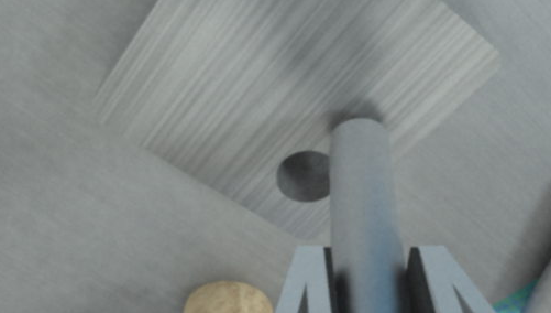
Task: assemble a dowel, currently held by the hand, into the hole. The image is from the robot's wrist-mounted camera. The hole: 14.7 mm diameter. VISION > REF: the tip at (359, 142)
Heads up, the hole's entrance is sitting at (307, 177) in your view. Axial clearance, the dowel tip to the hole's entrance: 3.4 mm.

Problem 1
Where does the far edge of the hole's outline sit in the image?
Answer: (311, 202)
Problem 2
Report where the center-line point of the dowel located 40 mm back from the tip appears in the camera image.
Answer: (369, 290)
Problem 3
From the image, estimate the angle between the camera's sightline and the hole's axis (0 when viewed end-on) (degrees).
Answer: 36 deg
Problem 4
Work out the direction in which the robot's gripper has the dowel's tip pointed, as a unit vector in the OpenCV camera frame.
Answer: [0.06, -0.72, 0.70]
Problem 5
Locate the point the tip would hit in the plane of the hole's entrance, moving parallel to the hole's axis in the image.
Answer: (357, 134)
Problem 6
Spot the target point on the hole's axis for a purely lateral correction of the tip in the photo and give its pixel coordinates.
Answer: (308, 186)
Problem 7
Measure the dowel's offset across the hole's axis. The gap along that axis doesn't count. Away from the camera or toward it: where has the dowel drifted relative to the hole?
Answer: Toward it
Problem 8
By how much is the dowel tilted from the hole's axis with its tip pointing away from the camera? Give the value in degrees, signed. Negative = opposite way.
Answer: -5
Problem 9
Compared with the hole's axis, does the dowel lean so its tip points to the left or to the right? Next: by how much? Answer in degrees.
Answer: Right, 4 deg
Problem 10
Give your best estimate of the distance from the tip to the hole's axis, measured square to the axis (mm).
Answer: 16 mm
